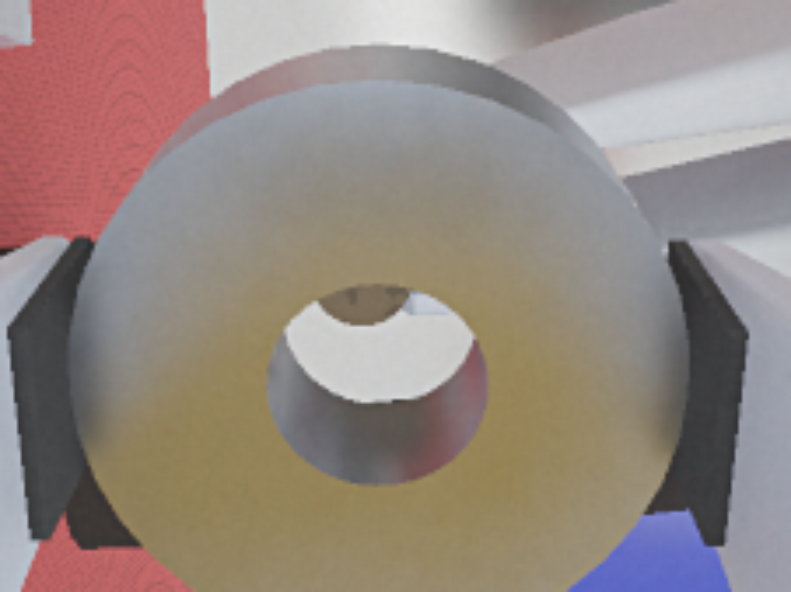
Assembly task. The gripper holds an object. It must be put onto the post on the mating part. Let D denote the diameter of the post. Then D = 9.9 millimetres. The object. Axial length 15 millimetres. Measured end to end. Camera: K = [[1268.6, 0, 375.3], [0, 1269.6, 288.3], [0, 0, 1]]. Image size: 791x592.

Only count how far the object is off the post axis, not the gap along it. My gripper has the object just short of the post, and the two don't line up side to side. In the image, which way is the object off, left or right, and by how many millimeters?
Right, 1.9 mm
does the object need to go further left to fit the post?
yes
